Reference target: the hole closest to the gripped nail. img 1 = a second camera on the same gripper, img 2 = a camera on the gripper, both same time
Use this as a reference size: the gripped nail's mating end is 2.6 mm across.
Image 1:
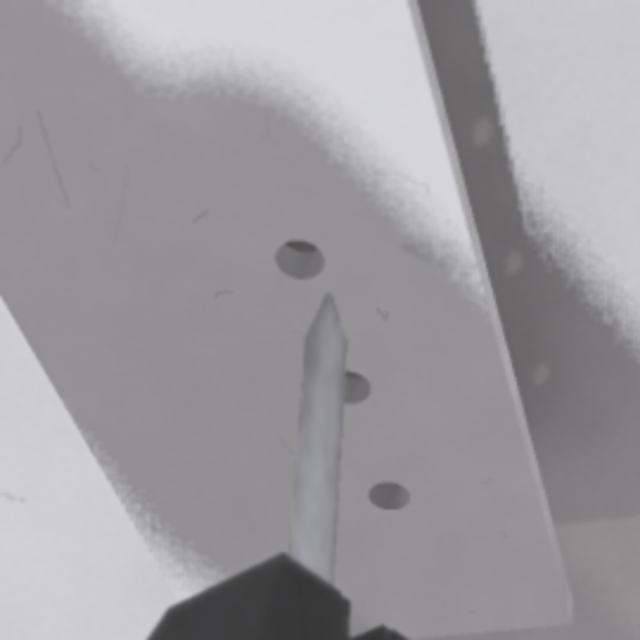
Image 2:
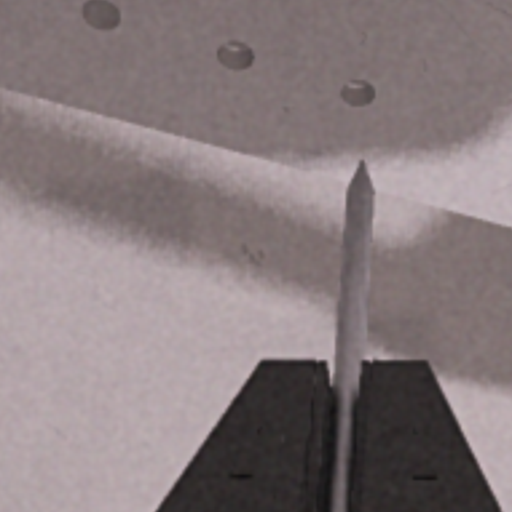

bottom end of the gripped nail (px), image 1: (329, 294)
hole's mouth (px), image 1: (299, 260)
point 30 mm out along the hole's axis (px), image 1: (244, 628)
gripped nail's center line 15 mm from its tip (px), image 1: (316, 484)
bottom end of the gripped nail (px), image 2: (362, 160)
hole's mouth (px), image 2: (358, 93)
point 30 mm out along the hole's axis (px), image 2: (364, 352)
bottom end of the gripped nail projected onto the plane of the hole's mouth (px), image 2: (361, 120)
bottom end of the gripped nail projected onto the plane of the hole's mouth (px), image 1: (336, 236)
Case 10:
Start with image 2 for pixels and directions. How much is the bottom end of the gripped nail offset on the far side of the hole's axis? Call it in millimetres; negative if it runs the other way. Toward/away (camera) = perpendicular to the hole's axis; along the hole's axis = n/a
3
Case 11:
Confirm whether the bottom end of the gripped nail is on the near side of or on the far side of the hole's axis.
far side
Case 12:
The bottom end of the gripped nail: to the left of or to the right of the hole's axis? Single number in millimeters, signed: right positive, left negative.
0
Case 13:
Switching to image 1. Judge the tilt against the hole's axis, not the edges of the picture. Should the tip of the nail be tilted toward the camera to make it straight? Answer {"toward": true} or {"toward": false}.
{"toward": false}
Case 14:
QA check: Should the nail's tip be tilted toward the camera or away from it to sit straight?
The tip should be tilted 2° away from the camera.
